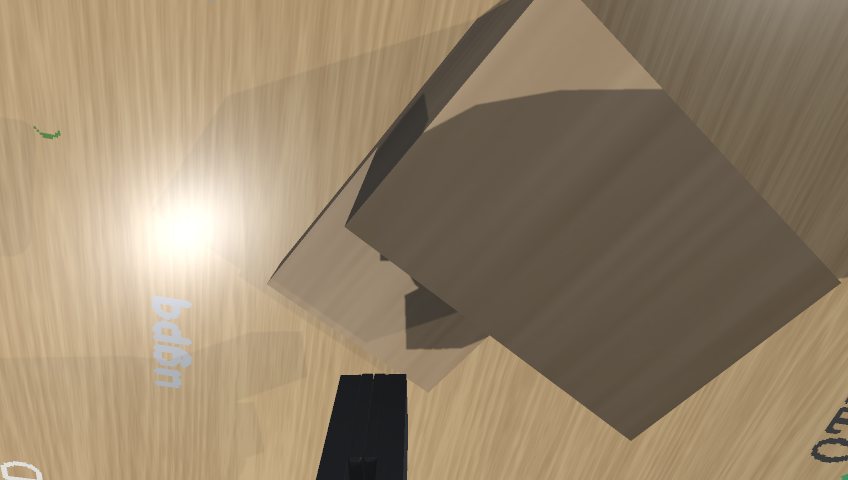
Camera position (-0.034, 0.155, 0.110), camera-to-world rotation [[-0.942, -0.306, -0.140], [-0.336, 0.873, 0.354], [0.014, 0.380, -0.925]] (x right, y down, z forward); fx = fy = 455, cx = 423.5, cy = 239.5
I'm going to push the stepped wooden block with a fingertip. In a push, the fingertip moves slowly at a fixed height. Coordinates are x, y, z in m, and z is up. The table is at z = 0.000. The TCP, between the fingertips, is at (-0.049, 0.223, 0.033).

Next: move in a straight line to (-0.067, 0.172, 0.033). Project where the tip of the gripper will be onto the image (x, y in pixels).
(557, 216)

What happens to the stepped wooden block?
It slides, and turns counterclockwise by about 35° (seen from above).
